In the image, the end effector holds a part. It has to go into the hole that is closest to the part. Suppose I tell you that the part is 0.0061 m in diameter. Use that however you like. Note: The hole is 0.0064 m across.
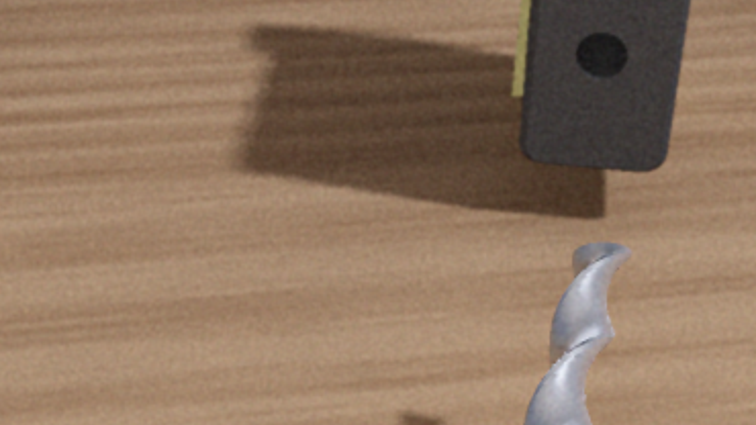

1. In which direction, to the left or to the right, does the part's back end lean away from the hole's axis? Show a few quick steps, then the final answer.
Leading end at (602, 254)
20 mm back along its center line: (574, 365)
If it were straight, that would be at (602, 376)
The difference has a component of 28.4 px to the left
At about 10.97 px/mm, that's 28.4 / 10.97 = 2.6 mm
Its back end leans asin(2.6 / 20) = 7° that way, so its leading end points to the right
Answer: Left
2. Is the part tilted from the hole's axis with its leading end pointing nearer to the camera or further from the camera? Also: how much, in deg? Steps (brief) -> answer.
Leading end at (602, 254)
20 mm back along its center line: (574, 365)
If it were straight, that would be at (602, 376)
The difference has a component of 10.0 px nearer to the camera
At about 8.66 px/mm, that's 10.0 / 8.66 = 1.2 mm
Its back end leans asin(1.2 / 20) = 3° that way, so its leading end points further from the camera
Answer: Further, 3 degrees
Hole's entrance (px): (601, 56)
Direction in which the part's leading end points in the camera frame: [0.20, -0.49, 0.85]
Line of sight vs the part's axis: 32 degrees
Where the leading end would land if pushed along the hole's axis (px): (601, 55)
